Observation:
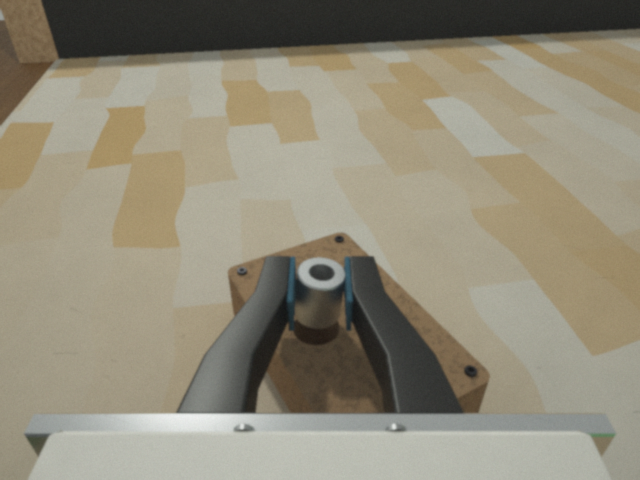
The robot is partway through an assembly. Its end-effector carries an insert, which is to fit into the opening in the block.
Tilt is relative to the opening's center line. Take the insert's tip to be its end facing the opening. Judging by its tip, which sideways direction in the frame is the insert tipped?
Left

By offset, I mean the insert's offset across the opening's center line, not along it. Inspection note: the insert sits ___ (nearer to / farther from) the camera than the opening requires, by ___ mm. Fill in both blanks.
Farther from, 1 mm
